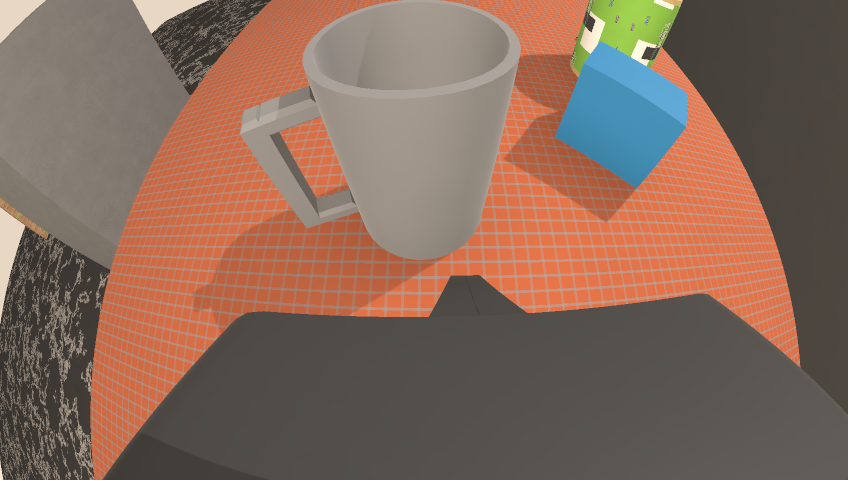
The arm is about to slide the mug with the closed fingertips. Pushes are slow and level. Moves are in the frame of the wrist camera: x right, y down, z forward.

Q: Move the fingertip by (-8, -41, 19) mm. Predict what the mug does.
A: It slides, and turns counterclockwise by about 15° (seen from above).

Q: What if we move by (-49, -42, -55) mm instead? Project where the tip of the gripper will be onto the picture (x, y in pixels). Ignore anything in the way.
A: (302, 143)
